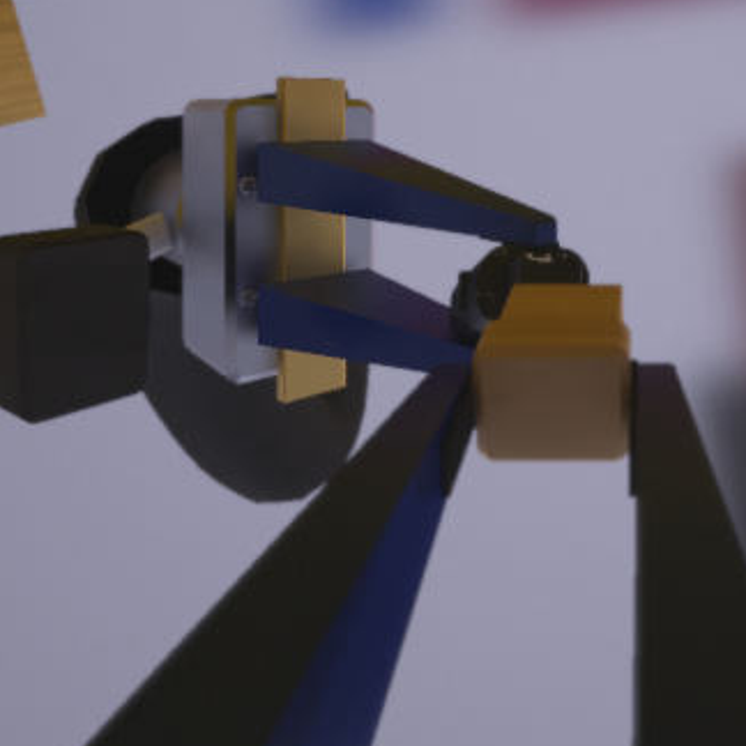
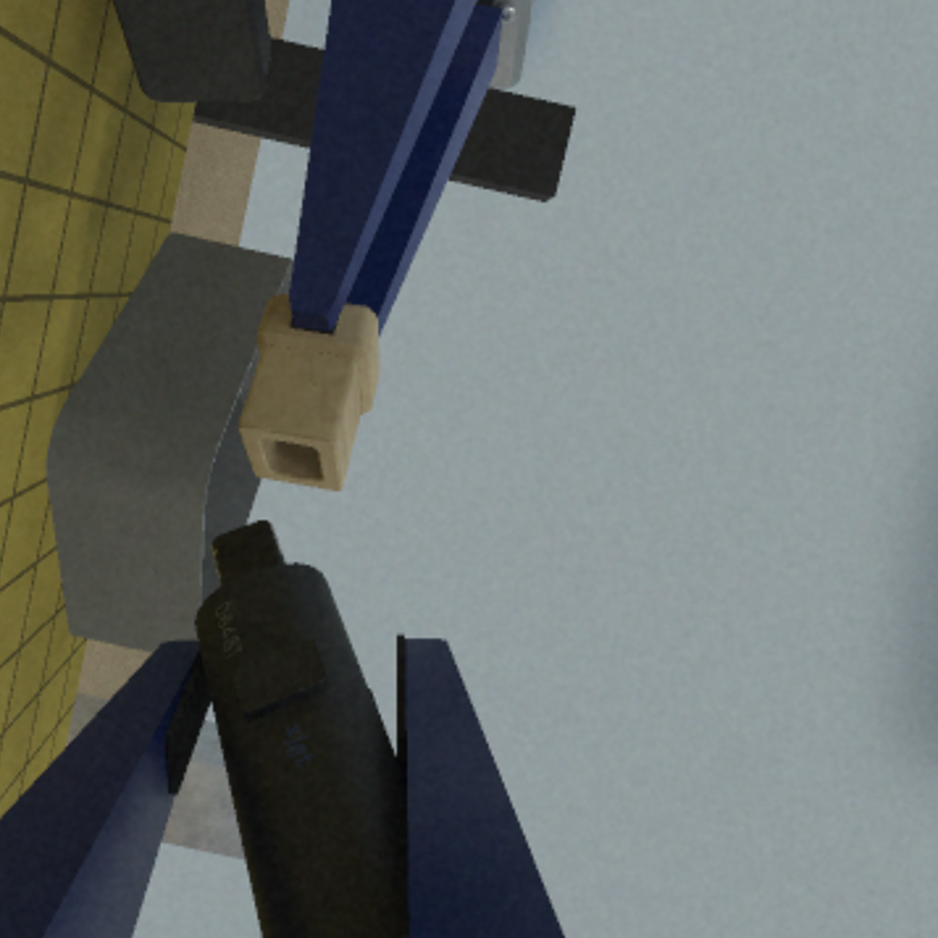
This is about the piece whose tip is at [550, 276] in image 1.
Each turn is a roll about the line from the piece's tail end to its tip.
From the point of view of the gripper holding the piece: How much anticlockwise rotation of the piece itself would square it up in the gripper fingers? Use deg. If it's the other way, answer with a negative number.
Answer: -8
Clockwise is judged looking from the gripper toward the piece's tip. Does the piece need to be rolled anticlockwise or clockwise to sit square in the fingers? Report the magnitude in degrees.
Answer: 8° clockwise
